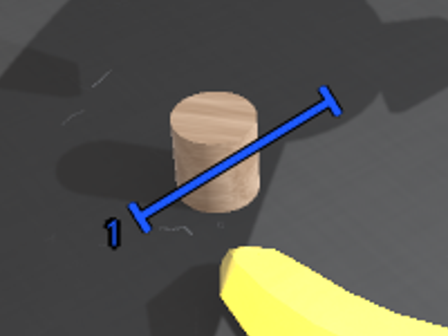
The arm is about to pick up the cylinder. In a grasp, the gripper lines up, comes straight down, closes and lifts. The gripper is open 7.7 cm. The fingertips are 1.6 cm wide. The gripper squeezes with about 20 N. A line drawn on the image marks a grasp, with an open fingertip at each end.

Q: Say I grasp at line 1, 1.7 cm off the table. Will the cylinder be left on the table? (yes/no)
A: no
